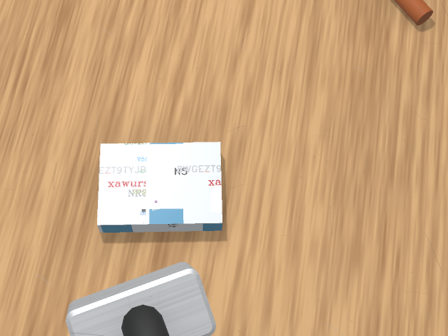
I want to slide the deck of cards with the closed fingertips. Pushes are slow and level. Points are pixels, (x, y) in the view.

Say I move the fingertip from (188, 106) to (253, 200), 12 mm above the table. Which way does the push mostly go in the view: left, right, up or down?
down

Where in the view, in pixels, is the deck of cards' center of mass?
(160, 186)

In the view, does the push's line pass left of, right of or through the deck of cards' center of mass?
Right of it

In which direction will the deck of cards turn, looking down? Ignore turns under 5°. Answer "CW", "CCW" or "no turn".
CW
